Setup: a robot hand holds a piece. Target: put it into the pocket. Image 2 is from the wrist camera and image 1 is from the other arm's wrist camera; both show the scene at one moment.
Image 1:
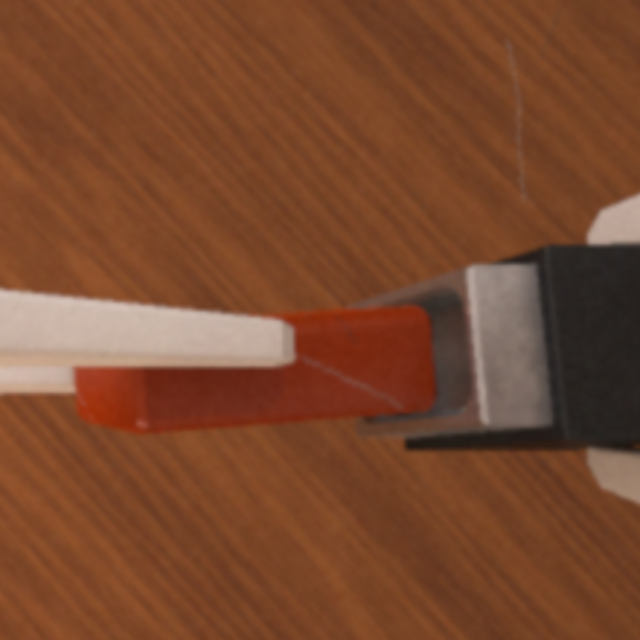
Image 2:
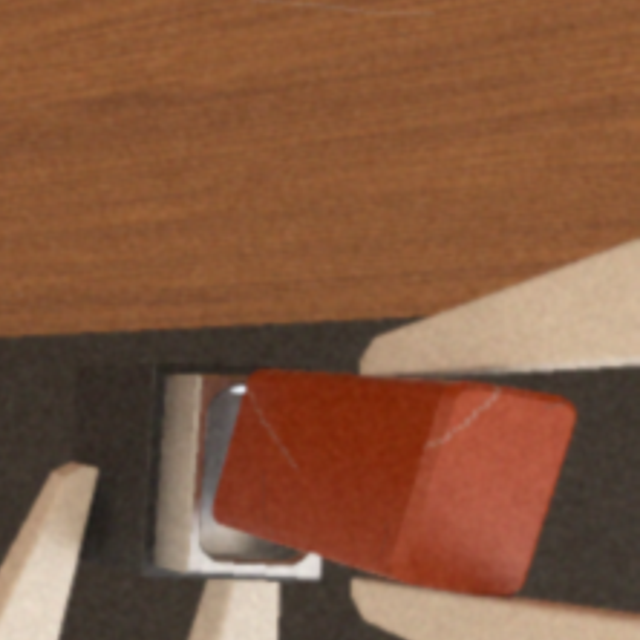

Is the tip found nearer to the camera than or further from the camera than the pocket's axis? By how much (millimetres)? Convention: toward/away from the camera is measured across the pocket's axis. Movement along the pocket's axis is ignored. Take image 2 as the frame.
further, 0.5 mm

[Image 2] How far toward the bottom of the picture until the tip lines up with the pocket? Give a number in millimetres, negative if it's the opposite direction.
2.8

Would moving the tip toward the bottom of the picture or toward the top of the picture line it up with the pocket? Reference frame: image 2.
down

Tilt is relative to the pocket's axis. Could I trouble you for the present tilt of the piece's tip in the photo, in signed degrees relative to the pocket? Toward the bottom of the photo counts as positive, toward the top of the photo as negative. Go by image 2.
-4°

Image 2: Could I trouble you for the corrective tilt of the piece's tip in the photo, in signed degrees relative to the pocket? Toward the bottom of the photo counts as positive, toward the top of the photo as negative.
+4°

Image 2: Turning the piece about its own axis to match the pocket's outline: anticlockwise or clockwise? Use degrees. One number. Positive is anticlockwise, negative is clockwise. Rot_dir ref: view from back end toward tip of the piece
8

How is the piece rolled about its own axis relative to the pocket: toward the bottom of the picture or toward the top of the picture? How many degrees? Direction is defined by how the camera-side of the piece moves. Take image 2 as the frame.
up, 8°

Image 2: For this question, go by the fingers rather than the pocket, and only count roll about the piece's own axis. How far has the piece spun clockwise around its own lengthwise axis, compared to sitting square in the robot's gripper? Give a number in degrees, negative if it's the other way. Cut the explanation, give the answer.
9

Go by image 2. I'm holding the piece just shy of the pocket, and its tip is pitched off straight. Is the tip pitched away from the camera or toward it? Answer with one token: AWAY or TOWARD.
AWAY
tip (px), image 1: (380, 356)
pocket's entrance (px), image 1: (406, 359)
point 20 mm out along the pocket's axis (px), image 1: (209, 361)
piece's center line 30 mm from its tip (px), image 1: (102, 379)
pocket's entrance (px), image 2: (260, 476)
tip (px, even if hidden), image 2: (274, 453)
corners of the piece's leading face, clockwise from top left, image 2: (252, 373), (339, 387), (297, 533), (211, 517)
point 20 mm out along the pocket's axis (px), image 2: (404, 491)
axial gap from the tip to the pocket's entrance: 1.1 mm
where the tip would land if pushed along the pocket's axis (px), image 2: (268, 453)
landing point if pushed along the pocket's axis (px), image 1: (391, 356)

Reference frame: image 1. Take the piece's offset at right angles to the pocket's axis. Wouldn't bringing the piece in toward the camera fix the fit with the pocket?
Yes

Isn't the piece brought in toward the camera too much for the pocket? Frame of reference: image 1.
No

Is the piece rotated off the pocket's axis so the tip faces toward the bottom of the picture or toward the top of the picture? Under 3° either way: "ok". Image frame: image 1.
up

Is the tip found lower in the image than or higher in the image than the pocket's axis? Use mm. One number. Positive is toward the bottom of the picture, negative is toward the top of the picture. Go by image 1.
-0.3
